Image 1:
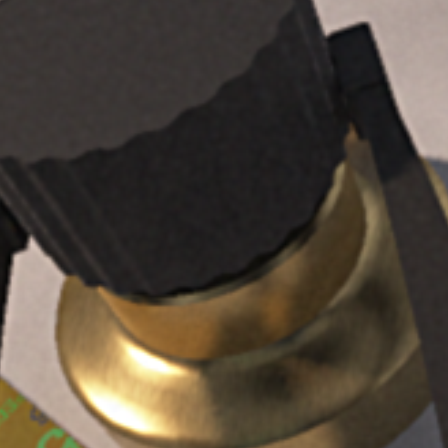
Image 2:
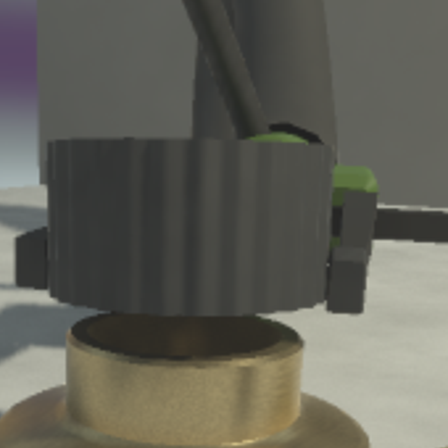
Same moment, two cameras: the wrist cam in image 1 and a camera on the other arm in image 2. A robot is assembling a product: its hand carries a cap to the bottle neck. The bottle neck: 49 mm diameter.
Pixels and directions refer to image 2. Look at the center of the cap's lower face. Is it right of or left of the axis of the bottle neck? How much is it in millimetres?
0.2 mm right

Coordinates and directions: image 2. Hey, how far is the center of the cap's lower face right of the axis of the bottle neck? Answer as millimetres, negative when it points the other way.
0.2

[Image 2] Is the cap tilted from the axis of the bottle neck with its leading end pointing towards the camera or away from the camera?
Towards
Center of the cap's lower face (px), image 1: [184, 154]
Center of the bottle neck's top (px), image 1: [202, 185]
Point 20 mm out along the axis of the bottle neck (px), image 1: [156, 99]
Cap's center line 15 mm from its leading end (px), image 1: [149, 88]
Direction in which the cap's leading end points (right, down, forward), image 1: [0.34, 0.66, 0.67]
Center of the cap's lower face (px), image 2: [187, 294]
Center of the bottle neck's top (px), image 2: [185, 330]
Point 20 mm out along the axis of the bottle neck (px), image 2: [188, 233]
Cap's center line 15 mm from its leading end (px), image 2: [189, 219]
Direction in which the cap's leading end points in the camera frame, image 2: [-0.02, 0.98, 0.21]
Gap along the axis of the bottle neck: 7.7 mm
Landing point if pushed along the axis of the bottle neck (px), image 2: [186, 330]
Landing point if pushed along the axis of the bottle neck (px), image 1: [201, 186]
